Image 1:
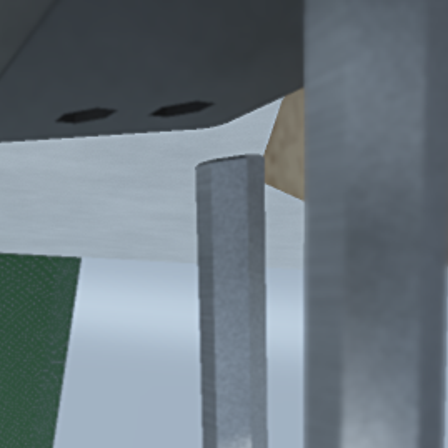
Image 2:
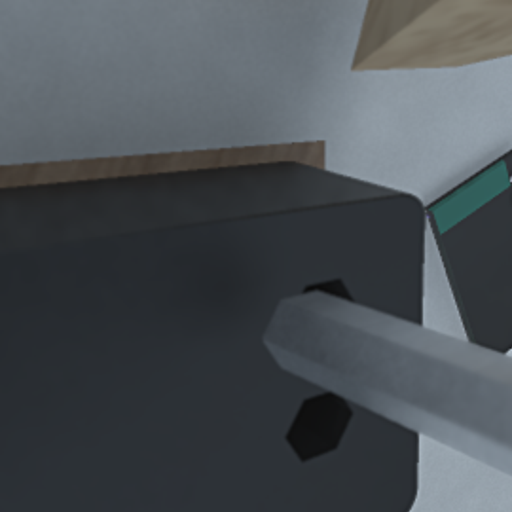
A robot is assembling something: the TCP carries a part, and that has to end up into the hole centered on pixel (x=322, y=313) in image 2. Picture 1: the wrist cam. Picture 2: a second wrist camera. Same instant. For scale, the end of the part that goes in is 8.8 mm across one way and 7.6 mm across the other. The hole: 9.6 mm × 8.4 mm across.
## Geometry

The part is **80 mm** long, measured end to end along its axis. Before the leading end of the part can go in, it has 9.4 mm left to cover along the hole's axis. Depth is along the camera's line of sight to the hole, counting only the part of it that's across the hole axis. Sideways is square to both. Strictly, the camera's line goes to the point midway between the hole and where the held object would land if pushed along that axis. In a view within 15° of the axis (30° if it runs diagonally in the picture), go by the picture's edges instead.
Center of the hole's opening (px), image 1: [180, 109]
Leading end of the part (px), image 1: [229, 158]
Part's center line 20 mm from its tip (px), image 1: [231, 295]
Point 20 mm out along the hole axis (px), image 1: [182, 238]
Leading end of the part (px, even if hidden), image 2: [297, 327]
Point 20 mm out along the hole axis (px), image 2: [412, 358]
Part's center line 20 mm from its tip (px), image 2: [405, 371]
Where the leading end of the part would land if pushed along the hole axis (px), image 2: [259, 306]
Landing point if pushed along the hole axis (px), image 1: [228, 92]
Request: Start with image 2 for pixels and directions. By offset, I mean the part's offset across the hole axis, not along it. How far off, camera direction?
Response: 8 mm too close to the camera.
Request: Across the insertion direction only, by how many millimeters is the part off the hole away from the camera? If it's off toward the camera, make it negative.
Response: -8 mm
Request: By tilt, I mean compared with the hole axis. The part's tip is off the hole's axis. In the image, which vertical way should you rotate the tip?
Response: Up
